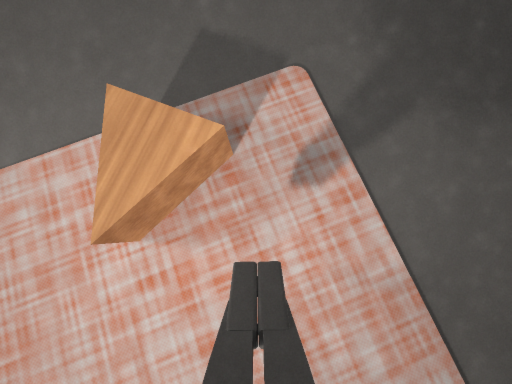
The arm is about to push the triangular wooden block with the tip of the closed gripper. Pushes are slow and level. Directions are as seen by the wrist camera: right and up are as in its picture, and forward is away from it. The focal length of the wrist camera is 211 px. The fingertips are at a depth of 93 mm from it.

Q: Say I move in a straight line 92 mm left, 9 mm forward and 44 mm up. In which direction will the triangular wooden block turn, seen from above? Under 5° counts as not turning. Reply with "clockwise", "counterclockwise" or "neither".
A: clockwise

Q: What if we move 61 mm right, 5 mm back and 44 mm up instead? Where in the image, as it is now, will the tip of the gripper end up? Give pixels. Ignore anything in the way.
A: (403, 170)

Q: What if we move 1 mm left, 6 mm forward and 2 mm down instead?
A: (255, 269)
